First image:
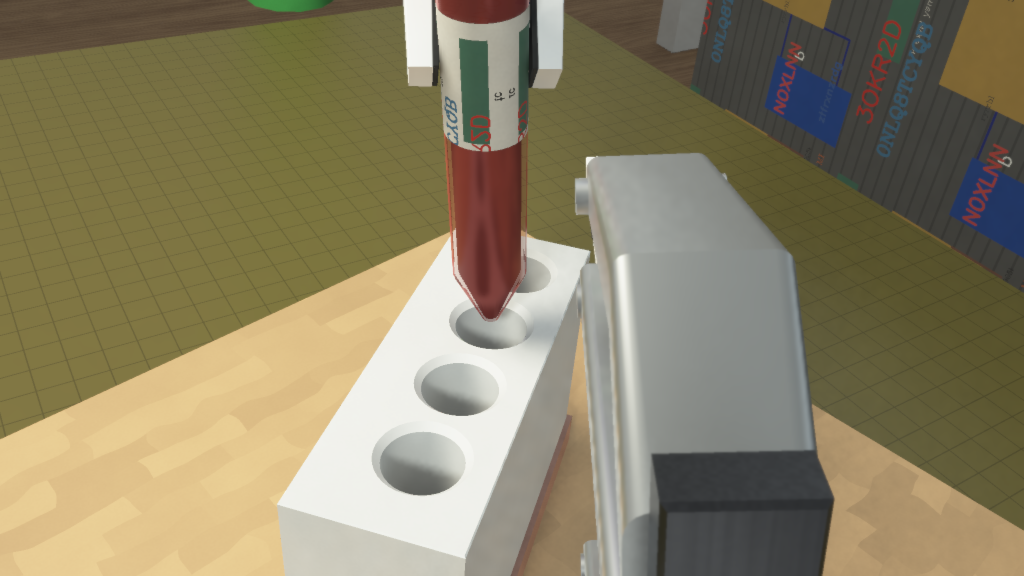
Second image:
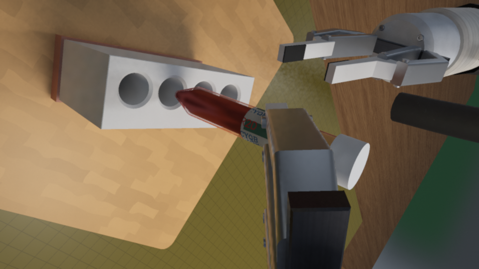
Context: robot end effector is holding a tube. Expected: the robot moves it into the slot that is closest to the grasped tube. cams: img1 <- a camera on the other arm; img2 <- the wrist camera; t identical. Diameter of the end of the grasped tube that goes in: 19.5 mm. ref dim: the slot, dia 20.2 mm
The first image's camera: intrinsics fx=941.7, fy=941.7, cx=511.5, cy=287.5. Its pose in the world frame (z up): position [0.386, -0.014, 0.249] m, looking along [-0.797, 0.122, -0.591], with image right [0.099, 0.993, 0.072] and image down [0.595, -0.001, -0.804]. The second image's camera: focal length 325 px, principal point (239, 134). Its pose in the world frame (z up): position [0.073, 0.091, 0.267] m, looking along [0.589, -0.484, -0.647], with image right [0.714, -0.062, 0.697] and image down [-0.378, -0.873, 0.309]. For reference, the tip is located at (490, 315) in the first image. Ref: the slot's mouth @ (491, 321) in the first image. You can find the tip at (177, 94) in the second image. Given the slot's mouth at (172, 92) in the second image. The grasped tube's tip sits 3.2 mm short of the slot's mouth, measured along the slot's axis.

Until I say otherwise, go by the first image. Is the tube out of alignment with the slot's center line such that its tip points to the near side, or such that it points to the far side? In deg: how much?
Far side, 7°
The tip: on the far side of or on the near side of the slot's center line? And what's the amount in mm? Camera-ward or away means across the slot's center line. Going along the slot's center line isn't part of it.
Near side, 1 mm
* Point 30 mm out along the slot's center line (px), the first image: (498, 231)
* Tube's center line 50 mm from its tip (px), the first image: (486, 168)
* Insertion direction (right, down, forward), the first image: [-0.07, 0.80, 0.59]
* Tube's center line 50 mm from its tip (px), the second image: (235, 117)
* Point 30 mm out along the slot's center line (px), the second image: (200, 103)
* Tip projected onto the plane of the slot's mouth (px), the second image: (174, 93)
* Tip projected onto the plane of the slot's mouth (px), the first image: (490, 324)
